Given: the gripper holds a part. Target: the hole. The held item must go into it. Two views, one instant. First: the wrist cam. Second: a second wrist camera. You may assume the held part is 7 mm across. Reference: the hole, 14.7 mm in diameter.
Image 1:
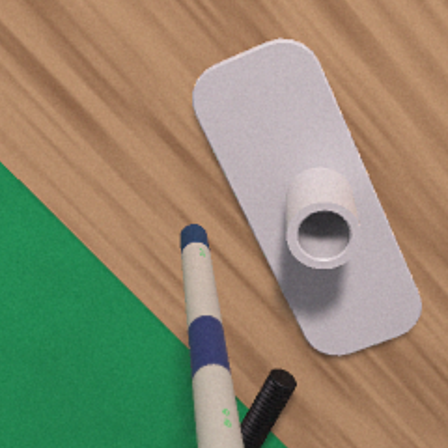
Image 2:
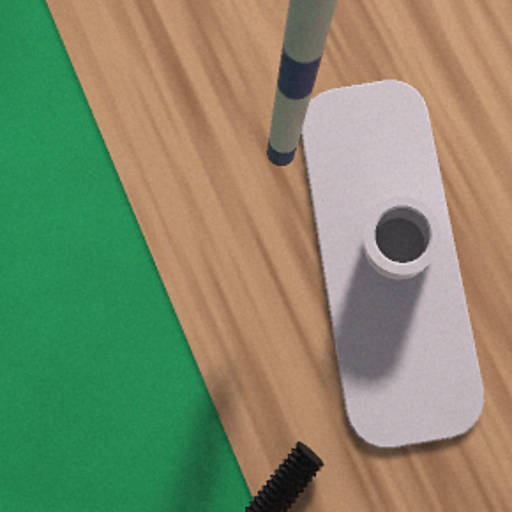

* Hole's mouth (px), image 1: [323, 236]
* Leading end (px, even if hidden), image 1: [193, 235]
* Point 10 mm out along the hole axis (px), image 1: [325, 252]
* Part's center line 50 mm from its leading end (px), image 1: [205, 325]
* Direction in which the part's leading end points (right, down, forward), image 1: [-0.10, -0.26, 0.96]
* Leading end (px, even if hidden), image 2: [280, 153]
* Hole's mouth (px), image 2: [402, 235]
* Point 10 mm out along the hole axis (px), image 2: [404, 230]
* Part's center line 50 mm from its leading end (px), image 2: [294, 86]
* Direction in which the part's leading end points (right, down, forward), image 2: [-0.12, 0.29, 0.95]
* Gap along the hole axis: 20 mm
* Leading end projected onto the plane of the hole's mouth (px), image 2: [288, 168]
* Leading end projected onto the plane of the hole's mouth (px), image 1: [199, 202]
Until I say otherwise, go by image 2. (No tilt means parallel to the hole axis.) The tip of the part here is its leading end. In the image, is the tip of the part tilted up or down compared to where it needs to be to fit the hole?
down
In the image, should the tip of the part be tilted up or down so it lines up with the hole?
up
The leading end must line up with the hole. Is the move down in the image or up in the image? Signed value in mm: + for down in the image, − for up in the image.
18
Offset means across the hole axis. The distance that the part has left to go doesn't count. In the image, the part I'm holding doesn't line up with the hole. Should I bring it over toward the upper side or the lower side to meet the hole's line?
lower
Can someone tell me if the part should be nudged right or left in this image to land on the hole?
It should be nudged right.
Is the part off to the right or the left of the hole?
It's off to the left.
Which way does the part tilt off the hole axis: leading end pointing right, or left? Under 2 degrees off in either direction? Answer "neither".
Left
